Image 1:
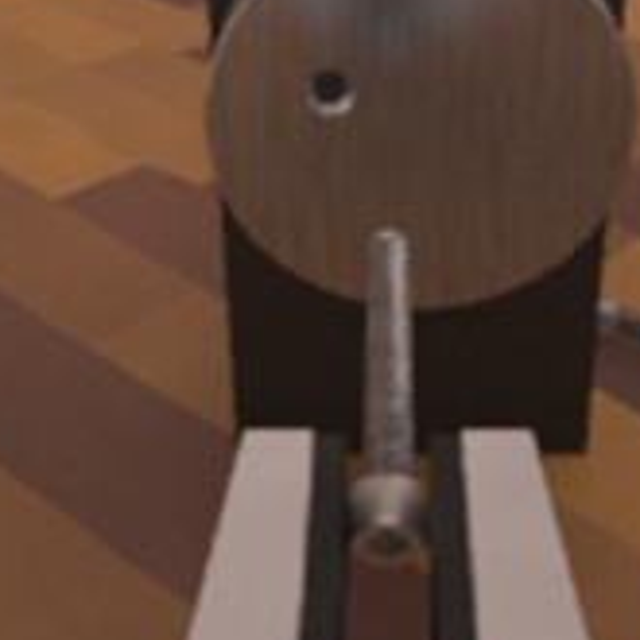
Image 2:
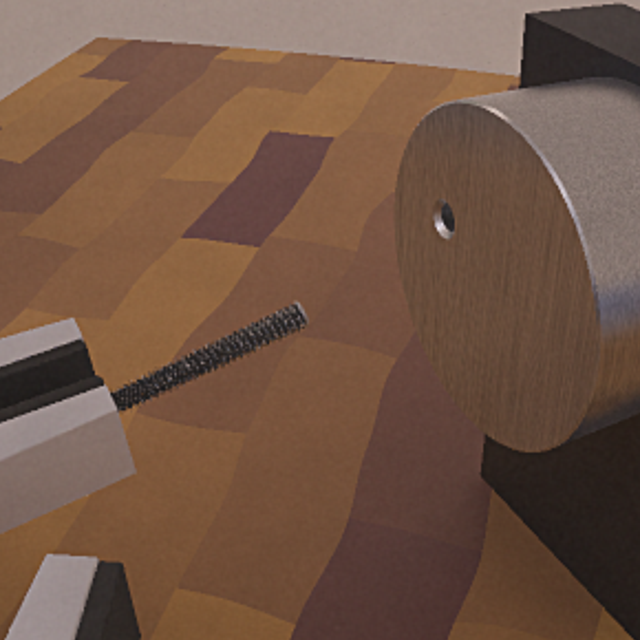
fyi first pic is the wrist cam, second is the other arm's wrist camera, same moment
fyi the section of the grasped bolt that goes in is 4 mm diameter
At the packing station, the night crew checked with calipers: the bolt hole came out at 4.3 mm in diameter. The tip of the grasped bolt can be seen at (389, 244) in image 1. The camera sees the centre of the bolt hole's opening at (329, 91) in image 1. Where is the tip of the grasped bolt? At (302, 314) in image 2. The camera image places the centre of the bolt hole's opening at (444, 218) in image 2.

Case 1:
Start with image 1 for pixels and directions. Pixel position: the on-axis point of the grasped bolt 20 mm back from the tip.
(388, 412)

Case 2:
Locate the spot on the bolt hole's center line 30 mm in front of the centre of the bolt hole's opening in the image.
(314, 221)

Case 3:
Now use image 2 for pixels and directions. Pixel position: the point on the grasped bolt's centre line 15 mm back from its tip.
(201, 362)

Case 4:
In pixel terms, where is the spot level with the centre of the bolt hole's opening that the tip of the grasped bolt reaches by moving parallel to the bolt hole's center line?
(467, 269)

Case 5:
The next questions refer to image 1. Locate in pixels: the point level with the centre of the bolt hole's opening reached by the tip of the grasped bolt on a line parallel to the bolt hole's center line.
(389, 129)

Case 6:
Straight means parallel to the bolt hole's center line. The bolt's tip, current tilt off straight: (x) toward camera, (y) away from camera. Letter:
x

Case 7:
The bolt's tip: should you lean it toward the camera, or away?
away

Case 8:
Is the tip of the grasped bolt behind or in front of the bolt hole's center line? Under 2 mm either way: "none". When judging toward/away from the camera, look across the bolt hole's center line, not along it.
behind

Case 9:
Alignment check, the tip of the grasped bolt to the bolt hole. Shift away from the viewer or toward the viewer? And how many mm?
4 mm toward
